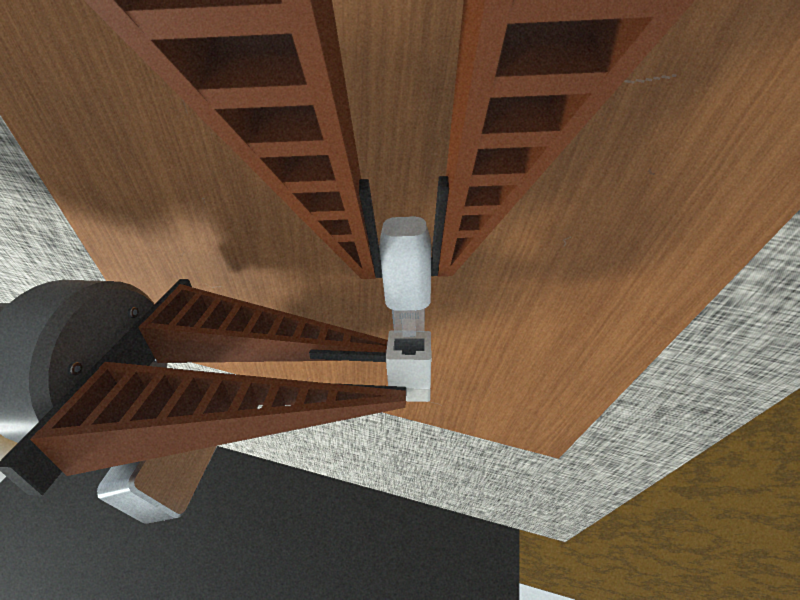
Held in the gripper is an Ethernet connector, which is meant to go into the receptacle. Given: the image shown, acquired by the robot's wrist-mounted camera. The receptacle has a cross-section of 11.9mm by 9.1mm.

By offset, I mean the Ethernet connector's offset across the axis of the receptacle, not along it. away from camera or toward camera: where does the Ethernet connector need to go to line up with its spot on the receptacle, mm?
toward camera, 3.7 mm
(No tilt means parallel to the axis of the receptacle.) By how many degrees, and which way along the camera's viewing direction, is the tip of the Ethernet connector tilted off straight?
9° away from the camera
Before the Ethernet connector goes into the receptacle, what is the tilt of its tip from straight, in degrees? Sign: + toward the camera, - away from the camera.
-9°
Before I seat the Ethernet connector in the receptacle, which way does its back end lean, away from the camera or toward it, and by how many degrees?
Toward the camera, by 9 degrees.
